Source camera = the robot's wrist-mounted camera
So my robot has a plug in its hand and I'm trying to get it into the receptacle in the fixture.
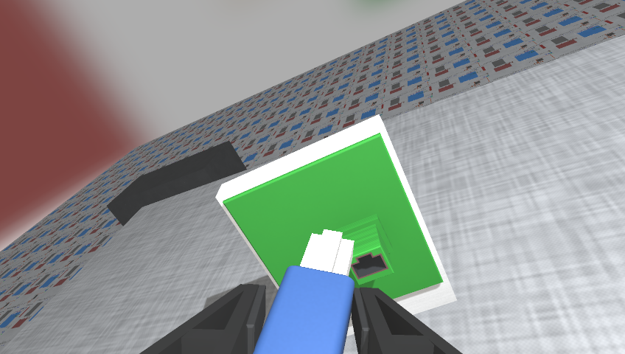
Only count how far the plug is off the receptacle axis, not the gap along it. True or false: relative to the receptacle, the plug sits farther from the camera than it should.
False
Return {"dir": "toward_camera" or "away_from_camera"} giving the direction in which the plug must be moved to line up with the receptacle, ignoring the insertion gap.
{"dir": "away_from_camera"}
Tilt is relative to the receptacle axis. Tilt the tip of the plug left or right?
Left
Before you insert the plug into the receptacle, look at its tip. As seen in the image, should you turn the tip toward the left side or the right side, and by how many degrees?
The left side, 14 degrees
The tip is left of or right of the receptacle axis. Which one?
left
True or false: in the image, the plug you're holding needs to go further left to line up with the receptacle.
False
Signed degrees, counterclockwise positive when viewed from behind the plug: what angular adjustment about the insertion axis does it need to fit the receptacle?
+27
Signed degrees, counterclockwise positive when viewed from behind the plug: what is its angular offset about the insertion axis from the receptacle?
-27
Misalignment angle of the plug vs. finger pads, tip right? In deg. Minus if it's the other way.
13
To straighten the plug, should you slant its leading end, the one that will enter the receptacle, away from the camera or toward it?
away
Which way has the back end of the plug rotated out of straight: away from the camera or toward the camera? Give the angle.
Away from the camera, 5°
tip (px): (332, 245)
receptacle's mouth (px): (369, 266)
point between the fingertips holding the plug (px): (308, 301)
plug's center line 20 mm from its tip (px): (315, 303)
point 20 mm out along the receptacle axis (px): (375, 302)
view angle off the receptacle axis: 40 deg
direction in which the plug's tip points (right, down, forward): [0.24, -0.54, 0.81]
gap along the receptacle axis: 38.1 mm
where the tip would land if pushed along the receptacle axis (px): (329, 182)
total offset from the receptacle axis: 42.3 mm
